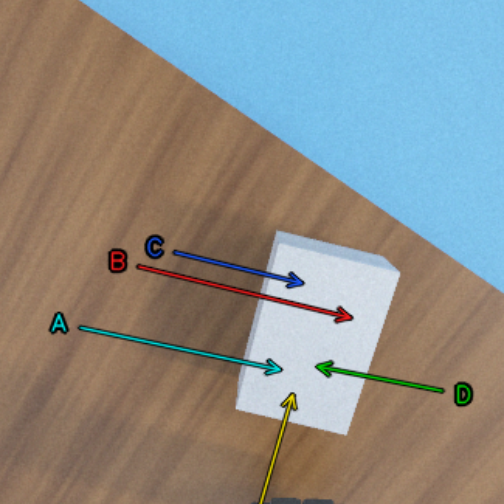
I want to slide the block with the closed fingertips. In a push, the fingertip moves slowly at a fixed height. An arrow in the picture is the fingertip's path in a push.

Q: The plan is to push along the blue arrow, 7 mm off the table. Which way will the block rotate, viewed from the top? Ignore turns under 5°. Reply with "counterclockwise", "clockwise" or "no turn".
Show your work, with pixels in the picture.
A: The push goes from [174, 252] to [301, 283].
In the picture, it goes mostly right.
The center of mass is at [310, 330].
The push's line passes above the center of mass.
Pushing right, above the center of mass, turns it clockwise.
Answer: clockwise
